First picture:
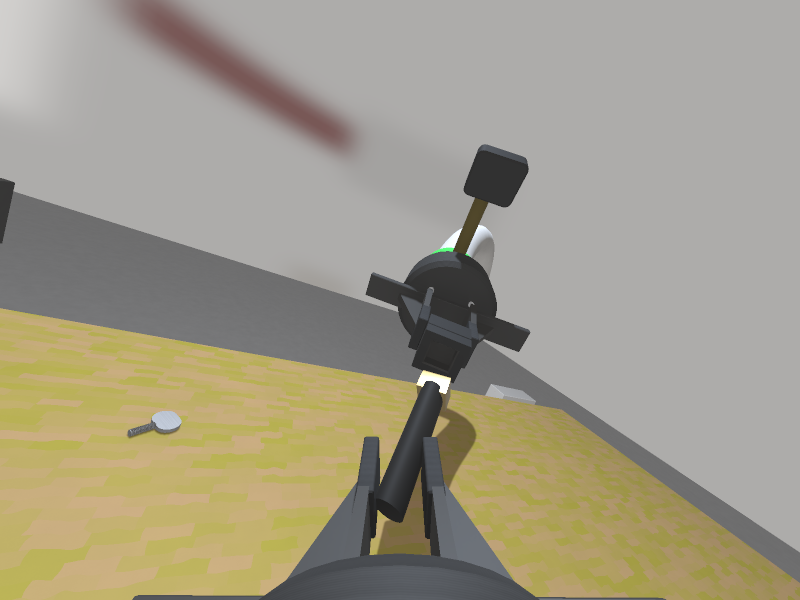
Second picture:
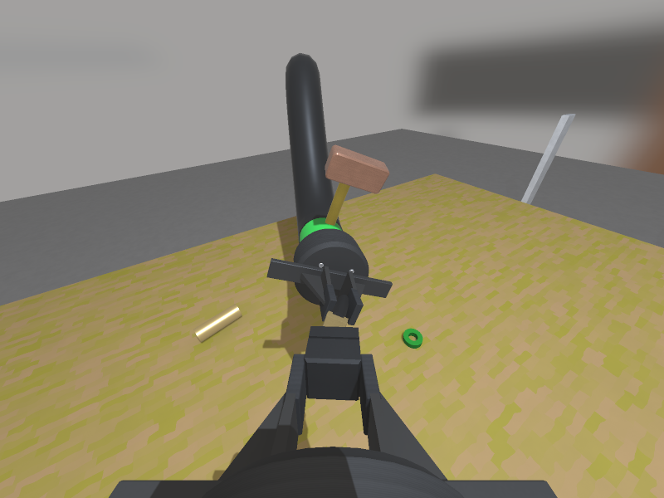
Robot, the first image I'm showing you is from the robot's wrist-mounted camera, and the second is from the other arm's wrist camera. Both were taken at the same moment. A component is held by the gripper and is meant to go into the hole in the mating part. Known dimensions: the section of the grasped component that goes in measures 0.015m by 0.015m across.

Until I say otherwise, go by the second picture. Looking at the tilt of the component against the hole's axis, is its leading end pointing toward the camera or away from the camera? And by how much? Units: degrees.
Toward, 19°
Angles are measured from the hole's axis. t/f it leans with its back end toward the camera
false
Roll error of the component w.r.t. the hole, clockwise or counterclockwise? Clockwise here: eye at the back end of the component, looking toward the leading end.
Counterclockwise
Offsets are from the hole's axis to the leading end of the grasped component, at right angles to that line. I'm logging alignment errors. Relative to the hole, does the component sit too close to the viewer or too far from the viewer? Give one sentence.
It sits too far from the viewer.
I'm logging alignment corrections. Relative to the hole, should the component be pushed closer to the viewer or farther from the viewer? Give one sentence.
It should be pushed closer to the viewer.
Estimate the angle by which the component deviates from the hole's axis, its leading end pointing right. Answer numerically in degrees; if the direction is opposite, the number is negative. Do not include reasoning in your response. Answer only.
-6
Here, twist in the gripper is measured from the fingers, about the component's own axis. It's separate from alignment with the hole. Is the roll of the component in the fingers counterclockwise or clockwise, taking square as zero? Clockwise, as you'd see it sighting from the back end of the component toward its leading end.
Counterclockwise
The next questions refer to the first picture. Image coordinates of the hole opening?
[440, 357]
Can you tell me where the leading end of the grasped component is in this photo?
[437, 382]
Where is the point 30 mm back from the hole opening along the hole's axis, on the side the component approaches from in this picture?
[434, 390]
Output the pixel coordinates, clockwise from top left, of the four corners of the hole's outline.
[432, 341], [457, 351], [447, 372], [423, 362]
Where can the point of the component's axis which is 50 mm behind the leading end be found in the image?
[399, 482]
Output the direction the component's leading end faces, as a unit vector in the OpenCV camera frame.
[0.40, -0.56, 0.72]
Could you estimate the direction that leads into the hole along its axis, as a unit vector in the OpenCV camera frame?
[0.22, -0.34, 0.91]
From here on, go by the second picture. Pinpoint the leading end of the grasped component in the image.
[332, 329]
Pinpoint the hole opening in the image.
[334, 345]
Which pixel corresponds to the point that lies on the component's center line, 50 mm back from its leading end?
[340, 308]
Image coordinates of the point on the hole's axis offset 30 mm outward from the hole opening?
[335, 313]
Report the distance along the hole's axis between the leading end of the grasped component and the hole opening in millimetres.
18.0 mm
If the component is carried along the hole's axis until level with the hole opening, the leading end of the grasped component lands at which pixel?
[331, 350]
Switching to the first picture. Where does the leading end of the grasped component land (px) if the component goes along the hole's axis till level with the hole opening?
[440, 363]
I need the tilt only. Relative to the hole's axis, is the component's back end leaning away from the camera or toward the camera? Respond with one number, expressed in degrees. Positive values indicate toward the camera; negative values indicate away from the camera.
-18
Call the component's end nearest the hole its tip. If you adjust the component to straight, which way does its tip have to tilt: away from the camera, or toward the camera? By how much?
Away from the camera, 18 degrees
